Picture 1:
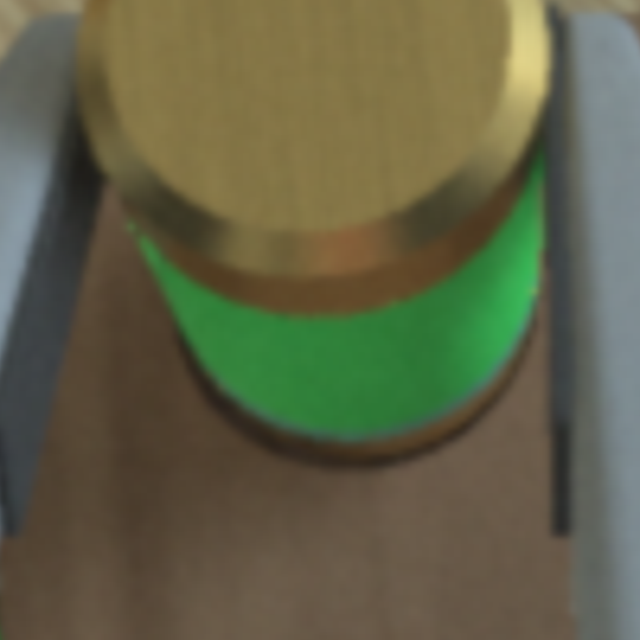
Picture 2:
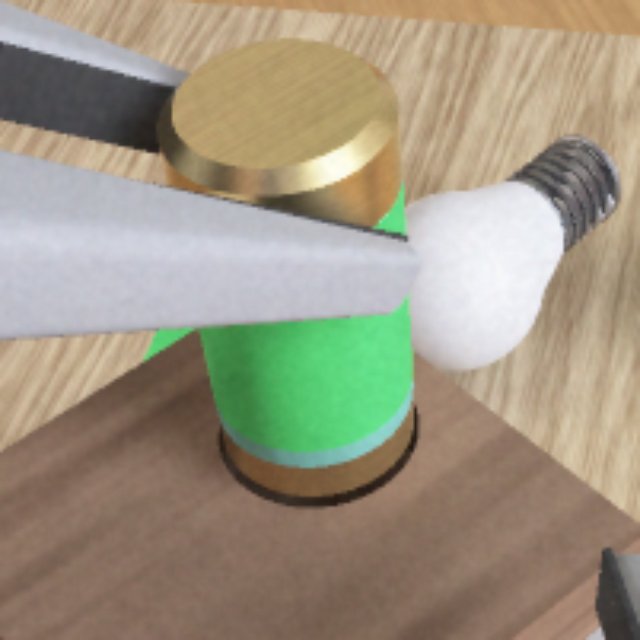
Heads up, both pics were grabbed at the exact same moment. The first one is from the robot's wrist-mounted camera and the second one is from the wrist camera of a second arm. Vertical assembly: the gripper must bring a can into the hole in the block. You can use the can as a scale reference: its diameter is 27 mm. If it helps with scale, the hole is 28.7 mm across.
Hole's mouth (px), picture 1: (355, 288)
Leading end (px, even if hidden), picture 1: (362, 289)
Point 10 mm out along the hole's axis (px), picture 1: (347, 252)
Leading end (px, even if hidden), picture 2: (319, 431)
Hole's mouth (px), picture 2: (318, 428)
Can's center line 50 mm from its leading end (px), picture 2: (279, 133)
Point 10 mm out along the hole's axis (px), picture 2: (311, 379)
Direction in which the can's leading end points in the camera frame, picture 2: [0.09, 0.58, 0.81]
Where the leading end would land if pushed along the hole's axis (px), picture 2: (319, 431)
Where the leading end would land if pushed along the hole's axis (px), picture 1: (362, 289)

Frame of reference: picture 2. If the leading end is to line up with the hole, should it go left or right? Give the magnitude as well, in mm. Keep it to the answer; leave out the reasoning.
Left, 0.1 mm

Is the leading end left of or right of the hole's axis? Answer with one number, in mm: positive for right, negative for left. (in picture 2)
0.1

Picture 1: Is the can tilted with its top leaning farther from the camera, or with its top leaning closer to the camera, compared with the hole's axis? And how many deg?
0°
